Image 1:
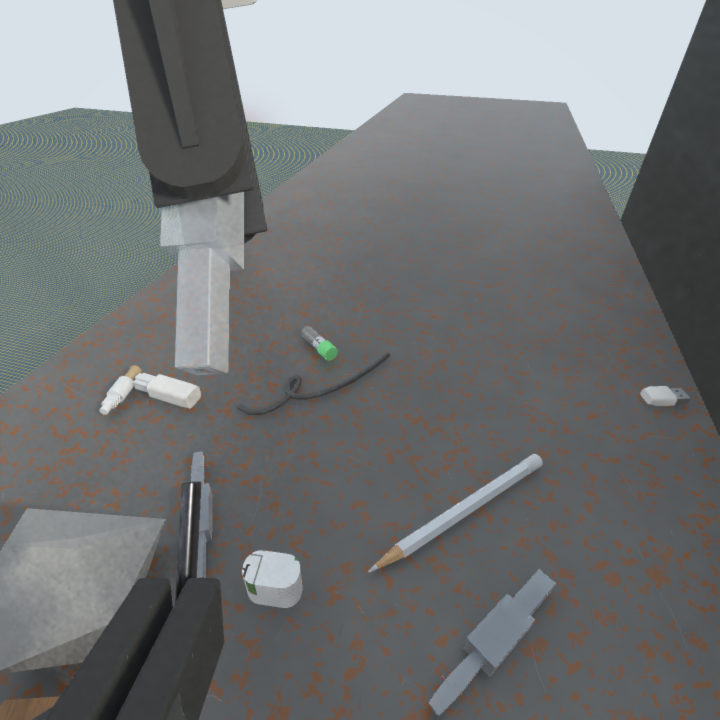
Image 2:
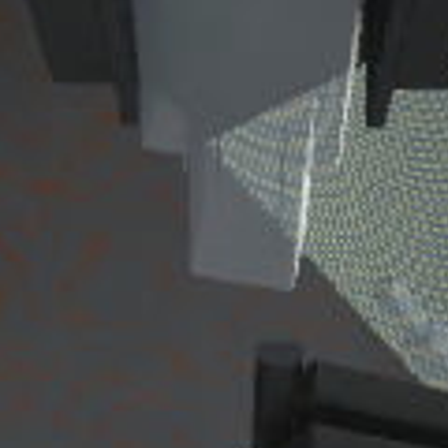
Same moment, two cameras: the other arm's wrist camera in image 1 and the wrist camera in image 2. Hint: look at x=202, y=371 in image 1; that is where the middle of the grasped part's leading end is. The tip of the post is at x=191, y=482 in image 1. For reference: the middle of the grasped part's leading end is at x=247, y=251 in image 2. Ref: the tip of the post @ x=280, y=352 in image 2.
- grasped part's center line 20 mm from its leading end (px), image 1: x=204, y=278
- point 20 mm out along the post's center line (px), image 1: x=197, y=377
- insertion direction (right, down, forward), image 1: [0.01, 0.98, -0.20]
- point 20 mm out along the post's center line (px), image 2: x=287, y=260
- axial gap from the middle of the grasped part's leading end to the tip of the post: 21.8 mm
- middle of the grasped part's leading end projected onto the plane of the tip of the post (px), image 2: x=245, y=352
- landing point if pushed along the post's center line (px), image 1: x=197, y=481
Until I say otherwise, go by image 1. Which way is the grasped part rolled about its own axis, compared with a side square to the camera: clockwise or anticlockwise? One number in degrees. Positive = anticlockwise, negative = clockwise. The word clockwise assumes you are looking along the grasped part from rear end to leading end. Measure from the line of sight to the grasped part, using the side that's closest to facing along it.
-25
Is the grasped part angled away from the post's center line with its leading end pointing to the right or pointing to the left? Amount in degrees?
2 degrees right
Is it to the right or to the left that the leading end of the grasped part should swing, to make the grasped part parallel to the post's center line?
left
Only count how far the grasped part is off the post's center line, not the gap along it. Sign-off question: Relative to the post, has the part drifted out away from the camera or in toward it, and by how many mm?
Out away from the camera, 3.7 mm
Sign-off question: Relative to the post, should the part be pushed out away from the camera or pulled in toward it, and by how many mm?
In toward the camera, 3.7 mm
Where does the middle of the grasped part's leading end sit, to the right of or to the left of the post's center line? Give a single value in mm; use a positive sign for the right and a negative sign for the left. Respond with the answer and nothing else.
0.9
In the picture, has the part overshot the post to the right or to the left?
It has overshot to the right.
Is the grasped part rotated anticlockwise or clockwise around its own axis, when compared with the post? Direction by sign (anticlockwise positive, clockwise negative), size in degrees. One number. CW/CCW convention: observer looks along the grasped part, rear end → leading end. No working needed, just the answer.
-9
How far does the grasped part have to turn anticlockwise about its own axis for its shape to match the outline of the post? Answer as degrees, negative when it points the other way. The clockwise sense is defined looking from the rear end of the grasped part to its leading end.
9
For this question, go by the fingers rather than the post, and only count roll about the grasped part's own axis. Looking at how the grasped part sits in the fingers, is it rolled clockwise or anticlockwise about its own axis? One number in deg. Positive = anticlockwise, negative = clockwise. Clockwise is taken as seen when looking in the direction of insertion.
-9
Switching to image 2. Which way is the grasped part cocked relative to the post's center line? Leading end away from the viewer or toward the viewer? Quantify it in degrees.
2 degrees away
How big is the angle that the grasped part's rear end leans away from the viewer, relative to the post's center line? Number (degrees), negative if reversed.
-2
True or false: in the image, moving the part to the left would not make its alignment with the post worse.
False
